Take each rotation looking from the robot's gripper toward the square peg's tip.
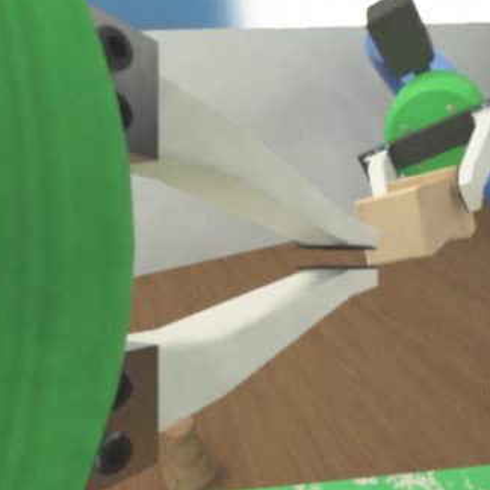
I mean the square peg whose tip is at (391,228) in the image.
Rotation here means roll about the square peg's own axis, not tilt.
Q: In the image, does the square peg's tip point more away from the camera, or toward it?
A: Toward
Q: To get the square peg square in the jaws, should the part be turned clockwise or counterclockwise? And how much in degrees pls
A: 7.0 degrees clockwise
